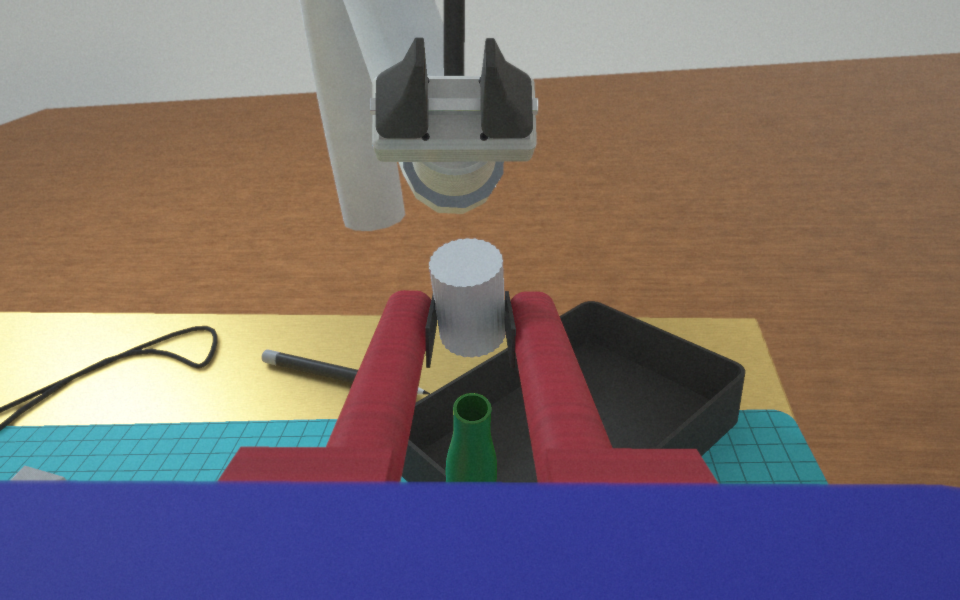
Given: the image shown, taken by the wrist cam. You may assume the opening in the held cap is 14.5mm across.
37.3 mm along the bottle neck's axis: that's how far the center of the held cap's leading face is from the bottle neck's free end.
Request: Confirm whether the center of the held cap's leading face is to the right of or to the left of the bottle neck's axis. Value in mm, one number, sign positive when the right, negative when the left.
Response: -0.1

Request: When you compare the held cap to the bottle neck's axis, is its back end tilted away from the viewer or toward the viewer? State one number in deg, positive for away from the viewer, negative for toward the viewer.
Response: 0

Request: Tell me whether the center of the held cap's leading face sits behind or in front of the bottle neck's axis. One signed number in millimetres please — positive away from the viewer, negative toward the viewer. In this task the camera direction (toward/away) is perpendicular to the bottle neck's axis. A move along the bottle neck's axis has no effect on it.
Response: +0.1

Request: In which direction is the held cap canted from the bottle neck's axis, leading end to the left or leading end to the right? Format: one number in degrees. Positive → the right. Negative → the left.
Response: +4

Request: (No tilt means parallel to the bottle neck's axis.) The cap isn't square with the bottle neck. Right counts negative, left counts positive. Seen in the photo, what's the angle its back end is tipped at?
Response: 4°
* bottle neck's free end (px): (472, 407)
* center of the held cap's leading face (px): (472, 332)
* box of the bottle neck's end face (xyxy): [453, 392, 491, 423]
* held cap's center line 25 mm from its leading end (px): (466, 268)
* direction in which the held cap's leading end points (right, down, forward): [0.06, 0.71, 0.70]
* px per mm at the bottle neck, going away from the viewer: 2.4
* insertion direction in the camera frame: [-0.02, 0.72, 0.70]
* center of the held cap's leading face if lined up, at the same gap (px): (473, 332)
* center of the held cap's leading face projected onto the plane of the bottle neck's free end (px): (471, 407)
